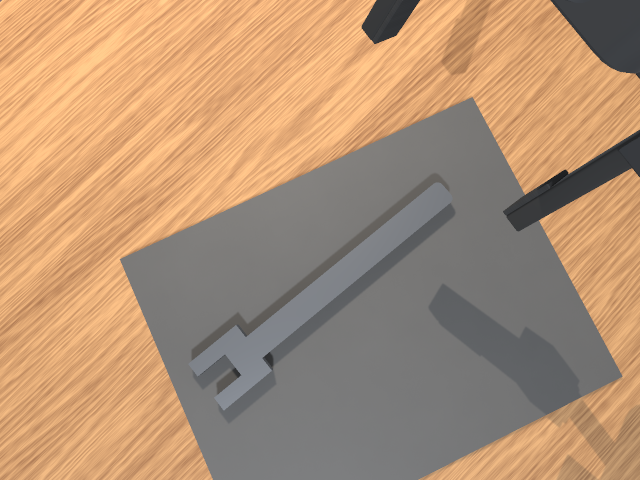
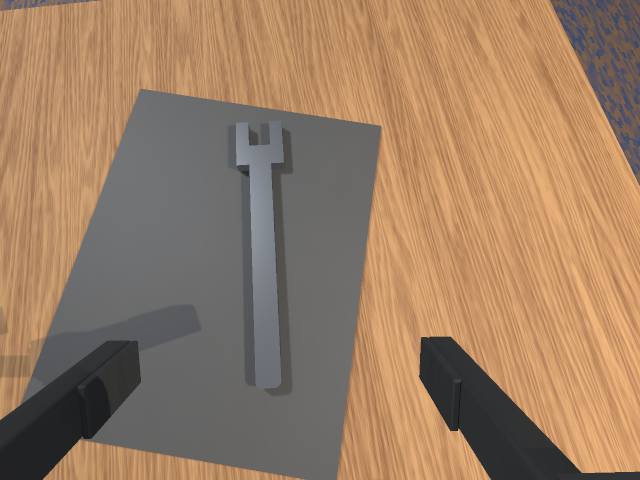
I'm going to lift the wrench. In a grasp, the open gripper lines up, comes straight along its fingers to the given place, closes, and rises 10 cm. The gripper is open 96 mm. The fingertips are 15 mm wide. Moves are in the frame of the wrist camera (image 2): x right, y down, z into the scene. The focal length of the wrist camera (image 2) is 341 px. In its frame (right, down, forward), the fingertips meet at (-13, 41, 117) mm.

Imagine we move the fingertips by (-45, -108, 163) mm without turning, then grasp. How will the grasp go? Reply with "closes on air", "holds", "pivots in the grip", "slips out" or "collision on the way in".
closes on air

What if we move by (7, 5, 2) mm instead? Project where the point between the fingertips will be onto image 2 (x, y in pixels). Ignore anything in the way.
(303, 371)

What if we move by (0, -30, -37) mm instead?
(263, 287)

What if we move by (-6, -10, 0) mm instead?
(264, 331)

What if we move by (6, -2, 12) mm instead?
(300, 343)
